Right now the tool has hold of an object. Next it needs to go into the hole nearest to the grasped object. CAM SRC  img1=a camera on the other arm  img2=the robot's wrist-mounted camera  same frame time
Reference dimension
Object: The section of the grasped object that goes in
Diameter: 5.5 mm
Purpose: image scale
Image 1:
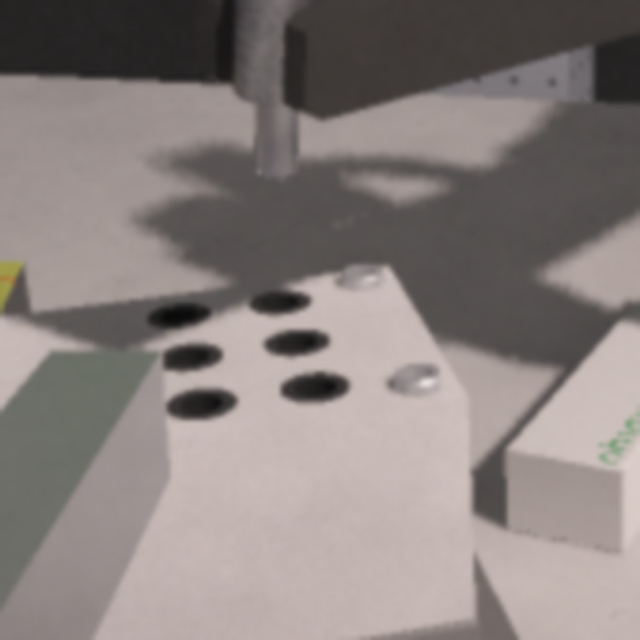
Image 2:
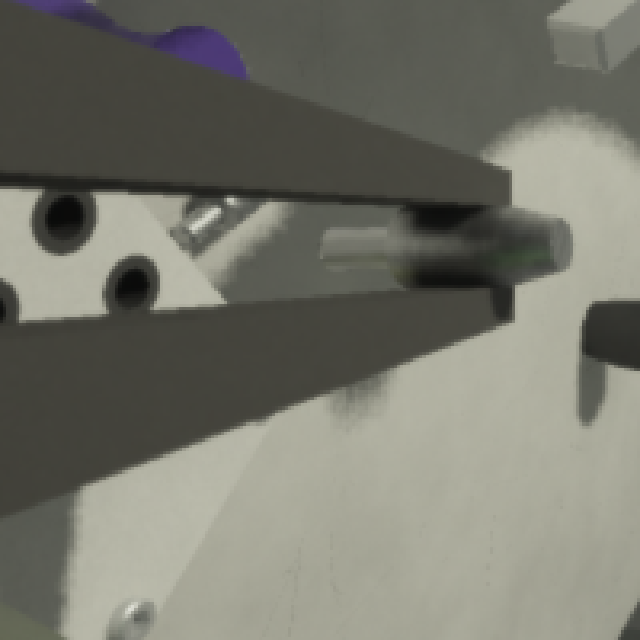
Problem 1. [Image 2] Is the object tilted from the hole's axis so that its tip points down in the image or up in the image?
Down
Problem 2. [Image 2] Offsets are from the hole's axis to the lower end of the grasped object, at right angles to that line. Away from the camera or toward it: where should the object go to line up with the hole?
Toward it
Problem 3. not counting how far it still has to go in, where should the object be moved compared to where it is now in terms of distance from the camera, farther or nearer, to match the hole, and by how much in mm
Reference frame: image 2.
nearer, 4.1 mm
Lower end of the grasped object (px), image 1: (275,173)
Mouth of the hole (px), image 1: (315,387)
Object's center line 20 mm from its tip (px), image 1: (279,20)
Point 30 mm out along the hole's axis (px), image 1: (298,180)
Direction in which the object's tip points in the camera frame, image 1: [-0.09, 0.85, 0.52]
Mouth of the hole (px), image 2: (65,217)
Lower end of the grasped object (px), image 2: (327,249)
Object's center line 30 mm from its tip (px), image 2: (551,245)
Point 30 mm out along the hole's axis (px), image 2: (291,248)
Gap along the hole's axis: 32.1 mm
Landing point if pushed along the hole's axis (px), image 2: (92,217)
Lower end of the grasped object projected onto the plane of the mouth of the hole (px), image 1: (296,399)
